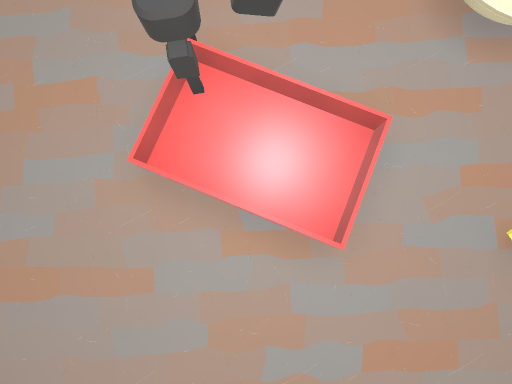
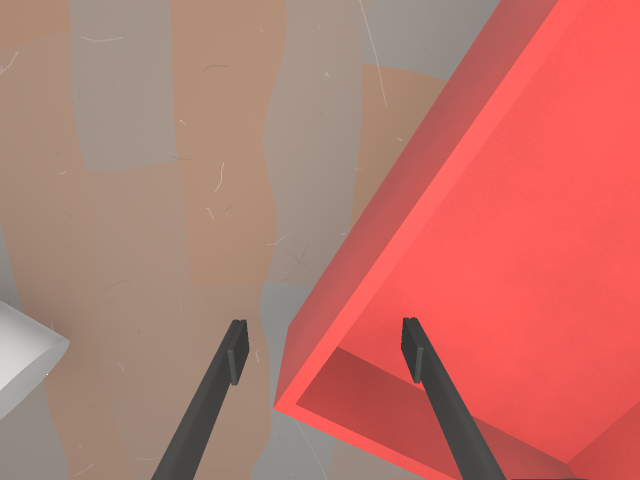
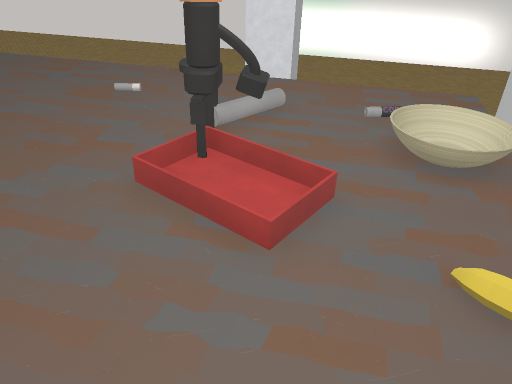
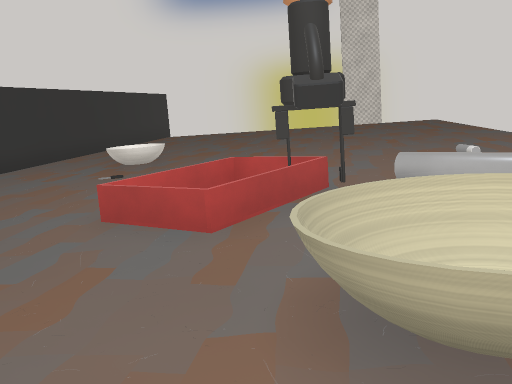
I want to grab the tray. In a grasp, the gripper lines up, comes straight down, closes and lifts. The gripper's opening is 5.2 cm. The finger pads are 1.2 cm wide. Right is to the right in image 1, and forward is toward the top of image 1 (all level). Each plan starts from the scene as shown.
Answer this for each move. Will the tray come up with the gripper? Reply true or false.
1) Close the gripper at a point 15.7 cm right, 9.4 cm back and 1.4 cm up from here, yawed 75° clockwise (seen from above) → false
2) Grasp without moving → true
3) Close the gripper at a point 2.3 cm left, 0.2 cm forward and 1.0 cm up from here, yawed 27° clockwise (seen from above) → false
